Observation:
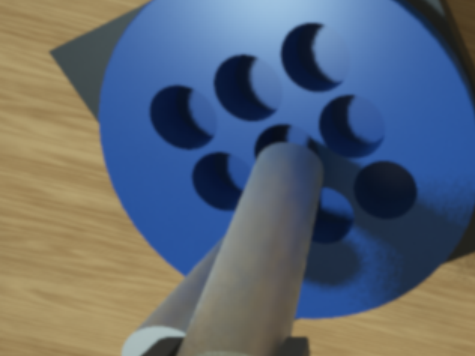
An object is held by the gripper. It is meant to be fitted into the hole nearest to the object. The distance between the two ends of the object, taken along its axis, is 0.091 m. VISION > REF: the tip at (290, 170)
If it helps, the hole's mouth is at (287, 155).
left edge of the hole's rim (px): (254, 155)
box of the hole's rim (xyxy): [254, 123, 319, 185]
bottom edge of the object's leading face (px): (295, 196)
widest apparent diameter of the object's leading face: 68 px
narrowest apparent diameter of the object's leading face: 53 px
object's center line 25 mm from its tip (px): (277, 211)
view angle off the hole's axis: 26.8 degrees
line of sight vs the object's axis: 35.0 degrees
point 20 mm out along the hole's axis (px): (268, 173)
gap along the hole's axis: 6.3 mm
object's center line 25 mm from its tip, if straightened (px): (265, 196)
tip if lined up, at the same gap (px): (281, 160)
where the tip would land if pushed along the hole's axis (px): (295, 164)
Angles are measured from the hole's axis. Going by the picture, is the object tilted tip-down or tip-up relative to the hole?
tip-up
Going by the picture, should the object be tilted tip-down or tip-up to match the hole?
tip-down
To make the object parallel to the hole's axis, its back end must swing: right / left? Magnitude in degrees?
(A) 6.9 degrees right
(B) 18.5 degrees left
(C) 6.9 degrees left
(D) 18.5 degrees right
C
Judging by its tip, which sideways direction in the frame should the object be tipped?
Right
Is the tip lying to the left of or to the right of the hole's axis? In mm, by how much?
2.7 mm right
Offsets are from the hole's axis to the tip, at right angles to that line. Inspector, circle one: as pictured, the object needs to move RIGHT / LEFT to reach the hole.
Left
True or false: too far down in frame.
True
